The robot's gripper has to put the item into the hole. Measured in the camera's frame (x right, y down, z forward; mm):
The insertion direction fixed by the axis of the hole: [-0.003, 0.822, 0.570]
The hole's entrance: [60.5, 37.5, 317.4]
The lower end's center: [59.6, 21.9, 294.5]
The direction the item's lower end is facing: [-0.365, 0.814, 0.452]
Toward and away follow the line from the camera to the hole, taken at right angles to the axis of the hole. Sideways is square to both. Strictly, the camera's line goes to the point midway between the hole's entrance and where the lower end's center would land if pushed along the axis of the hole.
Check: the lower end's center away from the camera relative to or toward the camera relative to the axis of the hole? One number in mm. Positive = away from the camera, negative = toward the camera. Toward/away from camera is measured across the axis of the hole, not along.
-10
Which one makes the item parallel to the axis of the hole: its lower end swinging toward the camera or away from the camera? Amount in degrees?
Away, 11°
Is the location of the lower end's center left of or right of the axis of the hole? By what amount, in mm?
Right, 2 mm
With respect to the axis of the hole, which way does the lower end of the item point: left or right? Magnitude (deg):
Left, 19°
